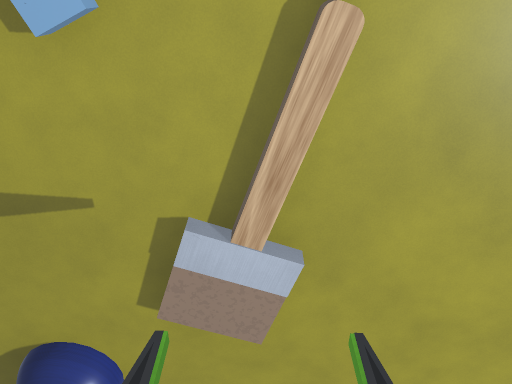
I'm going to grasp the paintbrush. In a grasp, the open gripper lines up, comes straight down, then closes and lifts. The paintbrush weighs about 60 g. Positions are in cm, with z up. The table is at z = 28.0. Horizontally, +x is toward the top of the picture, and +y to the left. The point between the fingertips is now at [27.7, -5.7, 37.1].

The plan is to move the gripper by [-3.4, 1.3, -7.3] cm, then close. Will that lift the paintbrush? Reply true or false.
false

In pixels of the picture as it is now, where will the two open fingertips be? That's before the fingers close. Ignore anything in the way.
[181, 268] and [290, 269]

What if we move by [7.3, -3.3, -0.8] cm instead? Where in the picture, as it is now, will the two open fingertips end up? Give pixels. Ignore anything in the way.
[271, 115] and [507, 117]

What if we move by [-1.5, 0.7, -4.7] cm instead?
[178, 275] and [308, 276]

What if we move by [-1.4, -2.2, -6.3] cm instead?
[244, 253] and [364, 254]

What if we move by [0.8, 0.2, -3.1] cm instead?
[178, 258] and [330, 259]

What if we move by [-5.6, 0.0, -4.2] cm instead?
[199, 344] and [318, 345]

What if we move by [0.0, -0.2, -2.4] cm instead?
[188, 285] and [342, 286]
